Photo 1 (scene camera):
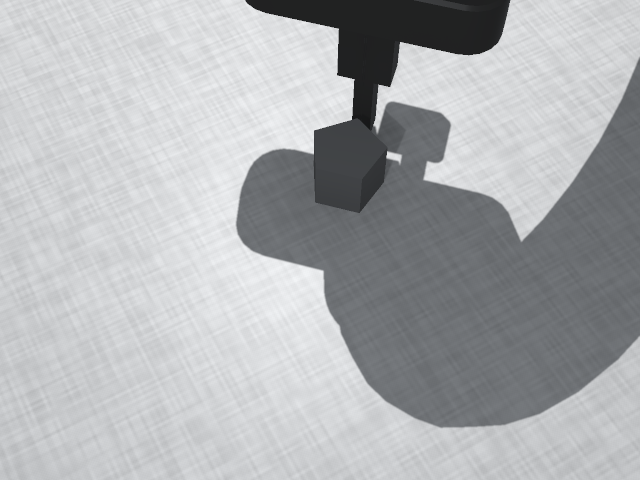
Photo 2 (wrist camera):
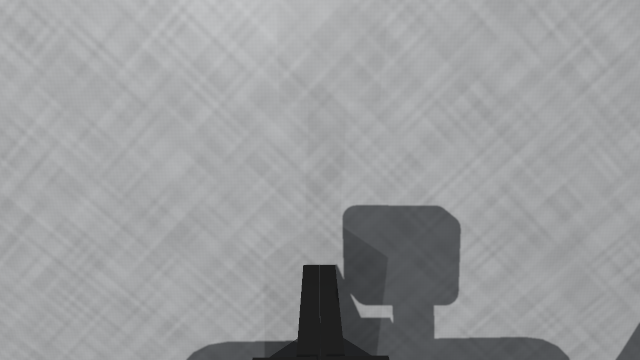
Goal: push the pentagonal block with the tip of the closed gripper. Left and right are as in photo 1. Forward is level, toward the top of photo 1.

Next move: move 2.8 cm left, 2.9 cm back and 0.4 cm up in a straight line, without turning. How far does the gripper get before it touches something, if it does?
About 1.3 cm
